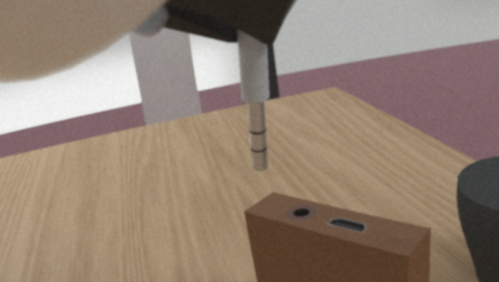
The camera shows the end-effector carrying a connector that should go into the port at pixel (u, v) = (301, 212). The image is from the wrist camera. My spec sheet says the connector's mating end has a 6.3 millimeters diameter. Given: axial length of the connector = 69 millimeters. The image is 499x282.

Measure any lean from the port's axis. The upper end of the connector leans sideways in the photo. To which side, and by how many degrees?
Right, 4°

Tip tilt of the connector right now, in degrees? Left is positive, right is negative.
+4°

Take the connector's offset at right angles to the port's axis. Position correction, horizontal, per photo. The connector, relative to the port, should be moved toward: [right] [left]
Right

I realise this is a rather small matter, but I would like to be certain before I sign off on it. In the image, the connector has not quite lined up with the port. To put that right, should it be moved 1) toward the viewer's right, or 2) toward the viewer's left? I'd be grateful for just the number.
1

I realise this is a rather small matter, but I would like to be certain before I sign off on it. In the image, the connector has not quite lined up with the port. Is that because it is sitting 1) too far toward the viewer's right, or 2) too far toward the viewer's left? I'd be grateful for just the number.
2

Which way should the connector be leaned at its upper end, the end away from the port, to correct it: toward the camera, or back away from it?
Back away from it

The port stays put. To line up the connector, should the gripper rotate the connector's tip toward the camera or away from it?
Rotate the tip 10° toward the camera.

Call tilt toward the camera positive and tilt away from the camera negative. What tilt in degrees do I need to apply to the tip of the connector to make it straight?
+10°
